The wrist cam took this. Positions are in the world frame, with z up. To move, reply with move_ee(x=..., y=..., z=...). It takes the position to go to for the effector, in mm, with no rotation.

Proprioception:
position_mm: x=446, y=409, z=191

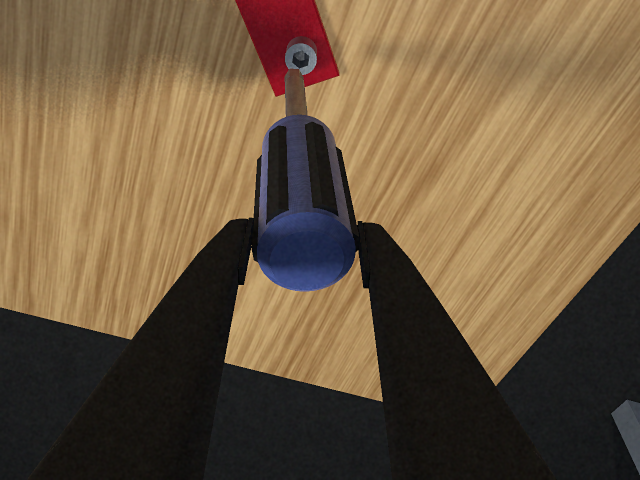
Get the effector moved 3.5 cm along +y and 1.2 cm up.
move_ee(x=446, y=444, z=203)
